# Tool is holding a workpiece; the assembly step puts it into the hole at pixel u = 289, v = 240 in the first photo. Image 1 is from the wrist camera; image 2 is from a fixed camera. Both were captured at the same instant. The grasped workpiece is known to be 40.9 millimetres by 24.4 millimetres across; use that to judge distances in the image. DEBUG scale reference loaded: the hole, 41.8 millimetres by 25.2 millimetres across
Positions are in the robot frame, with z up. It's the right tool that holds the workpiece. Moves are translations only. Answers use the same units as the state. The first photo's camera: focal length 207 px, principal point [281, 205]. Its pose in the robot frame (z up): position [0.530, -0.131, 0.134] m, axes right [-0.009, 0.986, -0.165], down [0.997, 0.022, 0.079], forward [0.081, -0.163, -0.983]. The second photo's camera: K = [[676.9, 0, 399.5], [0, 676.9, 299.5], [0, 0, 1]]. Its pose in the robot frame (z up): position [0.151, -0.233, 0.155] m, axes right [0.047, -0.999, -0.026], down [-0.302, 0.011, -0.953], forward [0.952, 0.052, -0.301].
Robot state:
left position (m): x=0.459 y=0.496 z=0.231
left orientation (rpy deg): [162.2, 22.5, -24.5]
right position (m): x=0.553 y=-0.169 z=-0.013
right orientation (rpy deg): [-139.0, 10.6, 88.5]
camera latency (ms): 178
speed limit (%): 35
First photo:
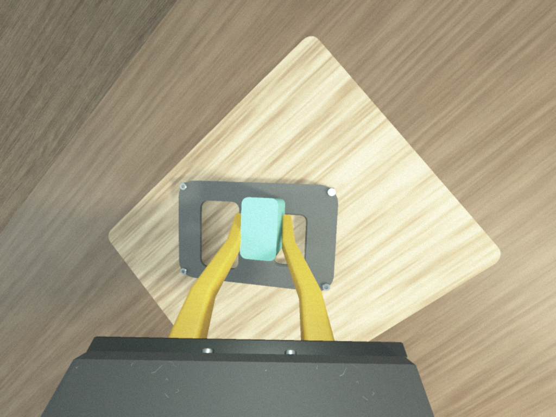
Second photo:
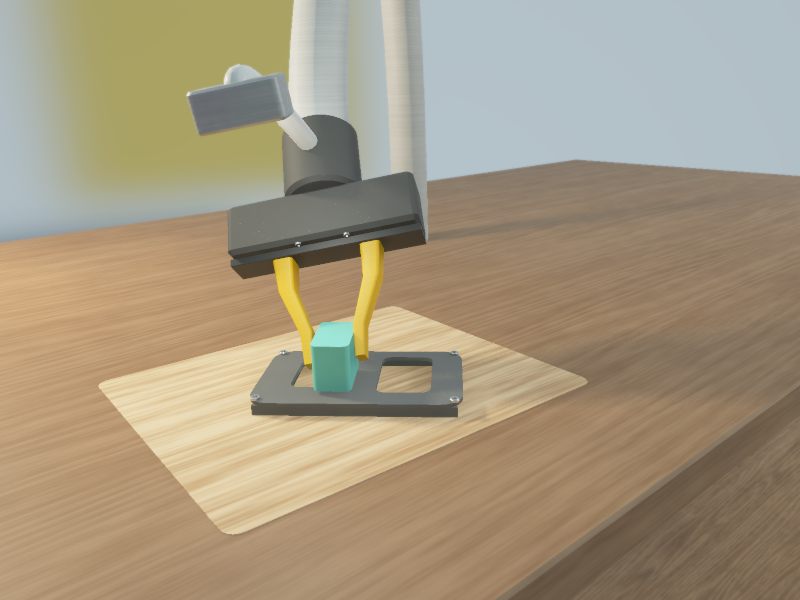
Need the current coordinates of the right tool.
x=0.553 y=-0.169 z=-0.013
